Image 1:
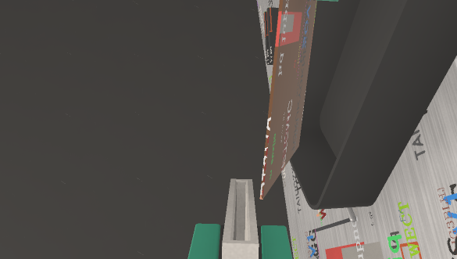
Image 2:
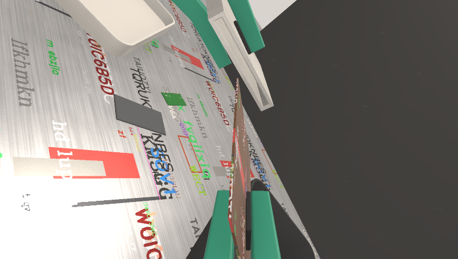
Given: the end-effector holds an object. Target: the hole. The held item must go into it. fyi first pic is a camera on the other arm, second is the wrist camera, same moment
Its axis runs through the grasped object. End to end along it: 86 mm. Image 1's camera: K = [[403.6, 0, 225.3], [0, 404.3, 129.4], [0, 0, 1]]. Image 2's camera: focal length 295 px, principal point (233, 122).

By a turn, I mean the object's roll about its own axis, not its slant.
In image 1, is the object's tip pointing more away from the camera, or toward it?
away

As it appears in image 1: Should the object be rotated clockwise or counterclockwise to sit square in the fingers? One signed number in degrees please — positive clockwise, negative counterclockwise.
7.7

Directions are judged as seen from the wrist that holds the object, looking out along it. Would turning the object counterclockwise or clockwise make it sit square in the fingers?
clockwise

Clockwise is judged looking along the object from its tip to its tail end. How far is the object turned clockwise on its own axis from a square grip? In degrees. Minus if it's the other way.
7.7

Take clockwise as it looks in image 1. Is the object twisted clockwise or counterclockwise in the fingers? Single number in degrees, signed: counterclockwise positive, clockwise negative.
7.7
